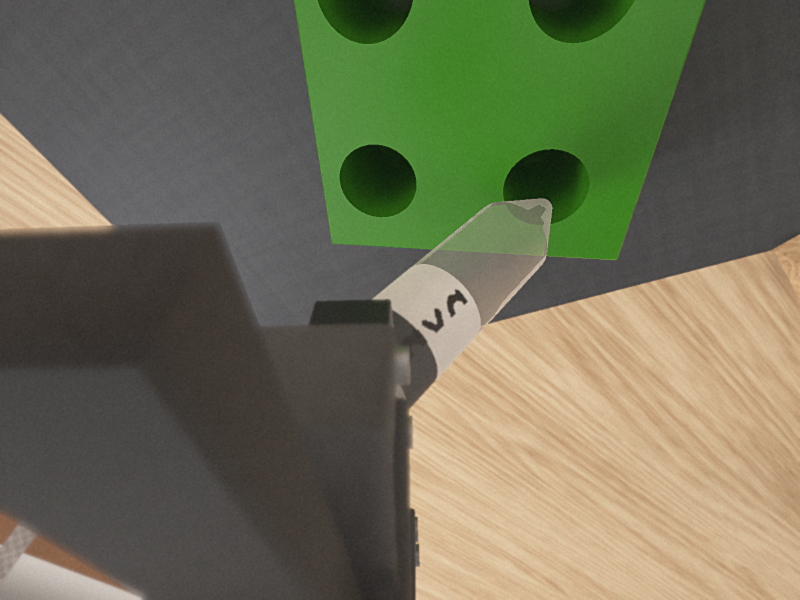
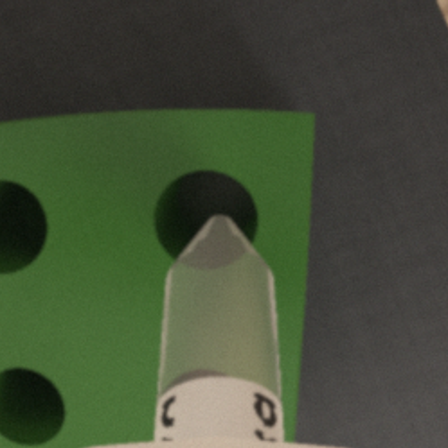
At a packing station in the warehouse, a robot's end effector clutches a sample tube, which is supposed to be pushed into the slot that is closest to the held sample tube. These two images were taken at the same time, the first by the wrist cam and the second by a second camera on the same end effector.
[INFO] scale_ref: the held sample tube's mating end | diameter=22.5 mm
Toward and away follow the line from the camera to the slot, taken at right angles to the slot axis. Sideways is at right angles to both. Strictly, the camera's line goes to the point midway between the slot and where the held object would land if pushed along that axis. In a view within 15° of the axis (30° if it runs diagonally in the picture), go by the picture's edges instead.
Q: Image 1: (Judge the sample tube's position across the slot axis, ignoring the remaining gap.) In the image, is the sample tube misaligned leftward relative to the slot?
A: Yes
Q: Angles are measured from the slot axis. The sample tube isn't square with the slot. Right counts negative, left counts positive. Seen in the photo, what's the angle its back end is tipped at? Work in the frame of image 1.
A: 30°
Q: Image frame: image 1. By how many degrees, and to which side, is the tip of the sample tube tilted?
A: 30° to the right
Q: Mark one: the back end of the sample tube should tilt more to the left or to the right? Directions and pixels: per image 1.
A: right
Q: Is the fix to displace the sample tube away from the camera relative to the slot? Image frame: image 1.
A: No
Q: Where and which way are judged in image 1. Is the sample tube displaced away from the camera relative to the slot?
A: Yes
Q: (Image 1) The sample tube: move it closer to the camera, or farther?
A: Closer
